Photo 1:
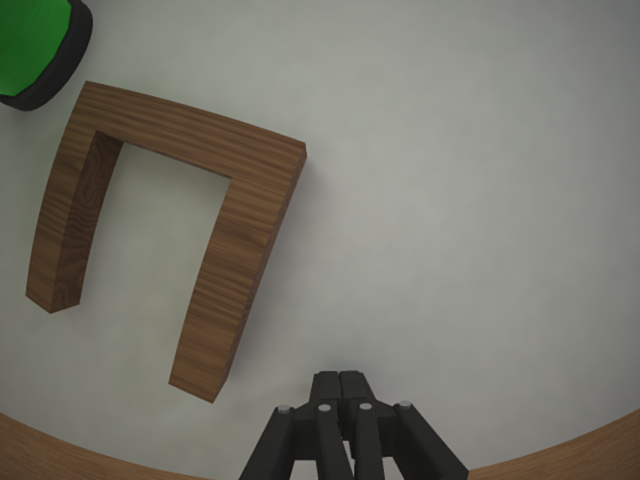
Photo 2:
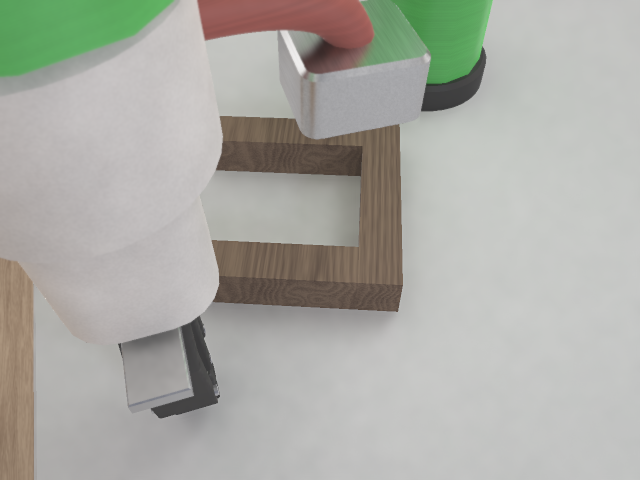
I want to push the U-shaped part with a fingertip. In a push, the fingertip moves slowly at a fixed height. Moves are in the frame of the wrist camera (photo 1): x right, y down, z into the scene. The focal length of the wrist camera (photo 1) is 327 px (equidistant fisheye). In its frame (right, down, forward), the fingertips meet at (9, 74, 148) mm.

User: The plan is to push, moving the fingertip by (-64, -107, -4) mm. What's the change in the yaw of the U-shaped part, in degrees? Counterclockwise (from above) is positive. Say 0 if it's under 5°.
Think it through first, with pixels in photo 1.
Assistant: The push goes from (338, 391) to (202, 168).
In photo 1, it goes mostly up.
The center of mass is at (149, 207).
The push's line passes right of the center of mass.
Pushing up, right of the center of mass, turns it counterclockwise.
Answer: 21
